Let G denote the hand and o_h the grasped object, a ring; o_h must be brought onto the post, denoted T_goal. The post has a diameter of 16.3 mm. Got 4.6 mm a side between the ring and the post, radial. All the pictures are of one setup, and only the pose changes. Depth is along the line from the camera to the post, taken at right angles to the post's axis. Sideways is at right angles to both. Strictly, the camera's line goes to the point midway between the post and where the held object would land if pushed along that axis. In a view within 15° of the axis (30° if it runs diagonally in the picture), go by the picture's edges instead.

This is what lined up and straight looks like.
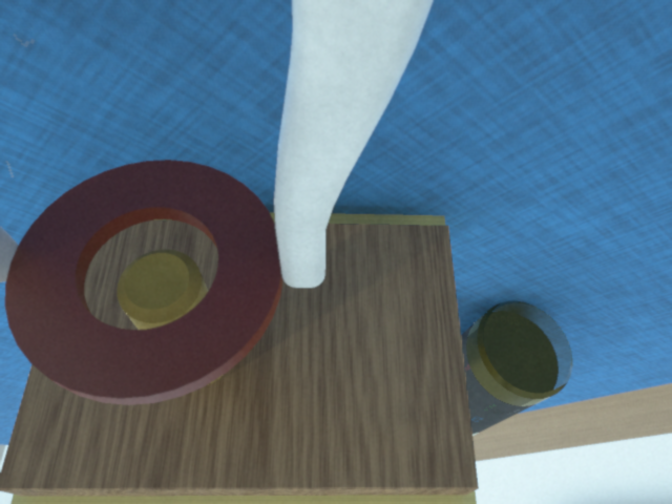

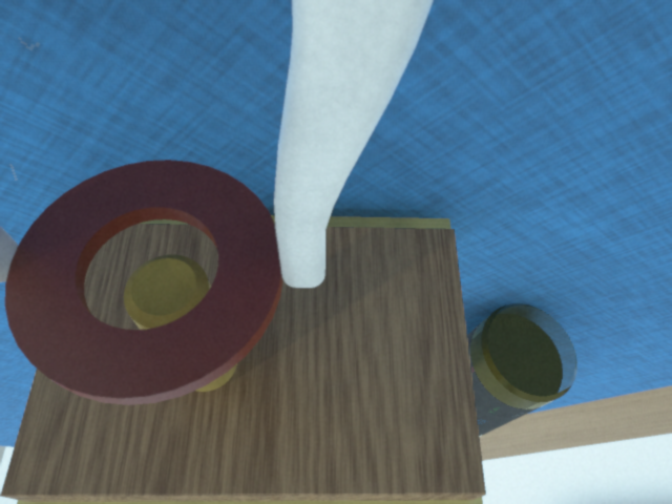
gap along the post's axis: 1.7 mm

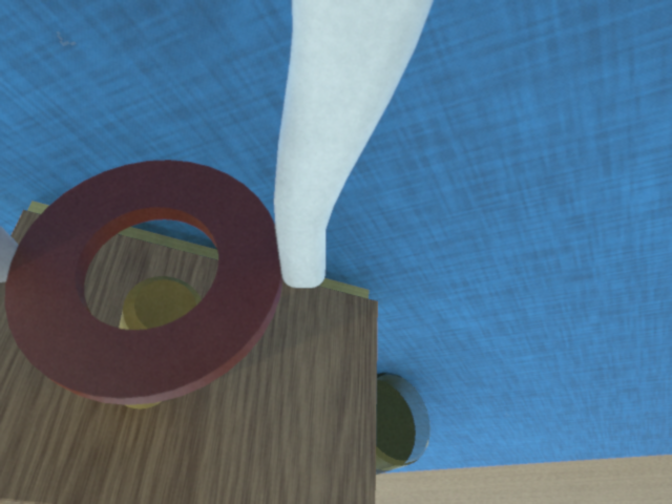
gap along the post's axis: 9.8 mm

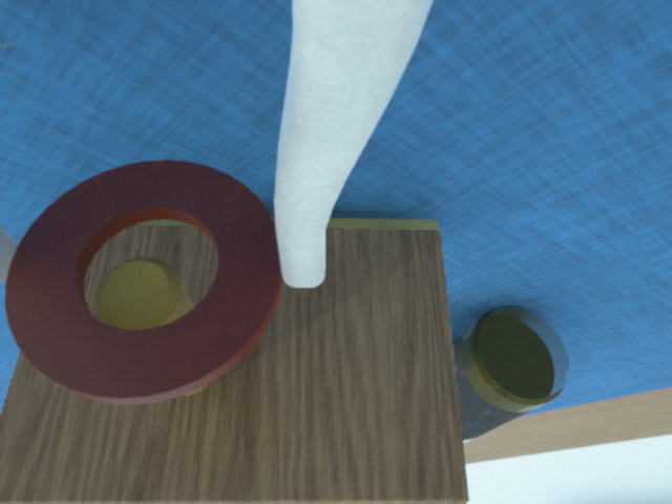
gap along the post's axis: 0.2 mm

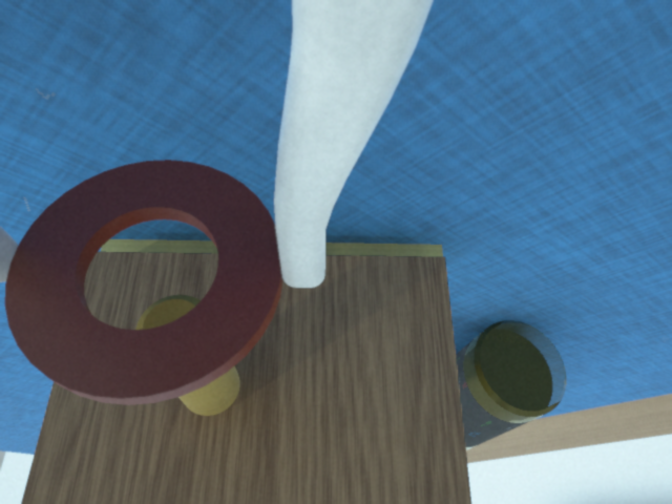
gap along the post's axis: 13.8 mm

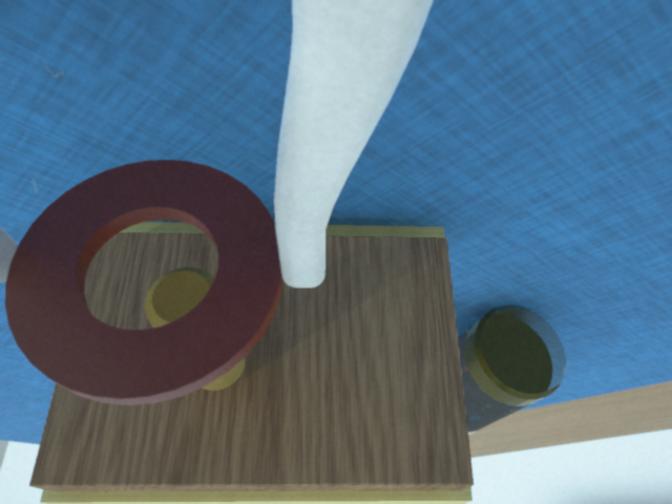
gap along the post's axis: 13.2 mm

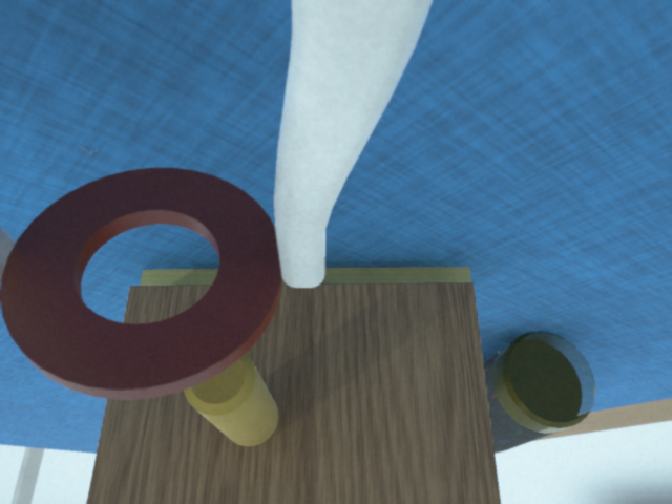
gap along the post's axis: 25.8 mm
